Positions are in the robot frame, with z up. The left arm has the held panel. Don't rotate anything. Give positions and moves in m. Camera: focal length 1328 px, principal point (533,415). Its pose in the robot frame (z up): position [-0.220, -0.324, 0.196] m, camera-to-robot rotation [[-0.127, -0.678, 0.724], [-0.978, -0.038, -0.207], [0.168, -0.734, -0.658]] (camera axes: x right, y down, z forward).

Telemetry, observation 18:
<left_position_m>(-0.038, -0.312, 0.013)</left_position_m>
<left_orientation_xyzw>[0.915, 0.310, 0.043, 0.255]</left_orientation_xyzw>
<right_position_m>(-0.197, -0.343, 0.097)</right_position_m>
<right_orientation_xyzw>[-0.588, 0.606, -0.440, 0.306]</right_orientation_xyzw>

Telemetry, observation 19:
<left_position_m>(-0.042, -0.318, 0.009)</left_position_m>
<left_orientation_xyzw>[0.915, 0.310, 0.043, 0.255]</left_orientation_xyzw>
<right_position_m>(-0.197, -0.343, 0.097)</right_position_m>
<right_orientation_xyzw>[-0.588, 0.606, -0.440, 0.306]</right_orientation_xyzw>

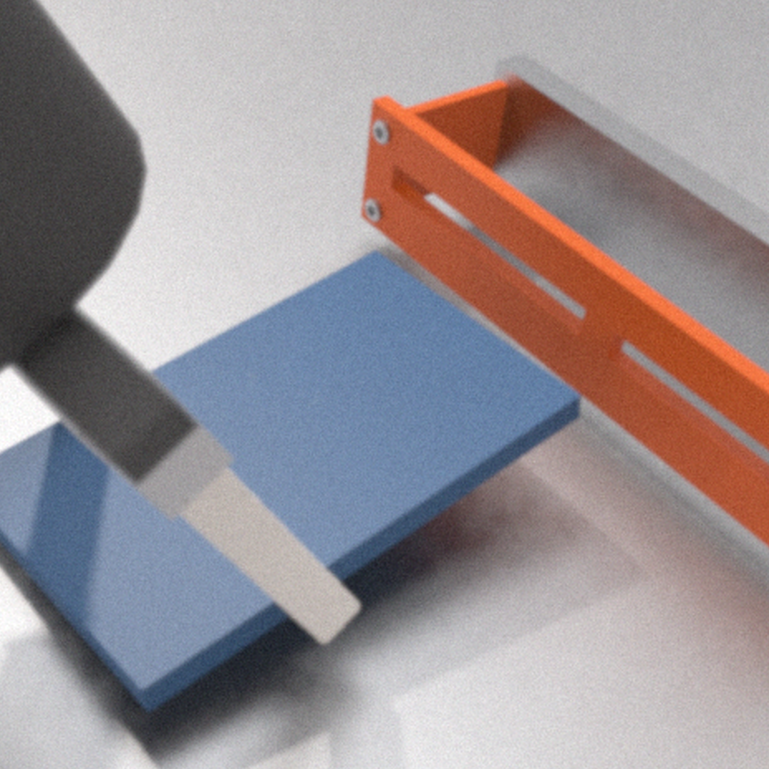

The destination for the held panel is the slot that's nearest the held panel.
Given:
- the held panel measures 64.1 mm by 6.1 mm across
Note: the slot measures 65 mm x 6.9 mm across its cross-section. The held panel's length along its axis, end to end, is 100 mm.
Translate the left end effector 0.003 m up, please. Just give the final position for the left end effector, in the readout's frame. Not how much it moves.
(-0.042, -0.318, 0.012)
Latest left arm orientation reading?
[0.915, 0.310, 0.043, 0.255]
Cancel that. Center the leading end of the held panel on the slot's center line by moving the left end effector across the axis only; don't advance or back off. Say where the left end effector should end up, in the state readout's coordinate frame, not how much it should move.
(-0.025, -0.306, 0.010)
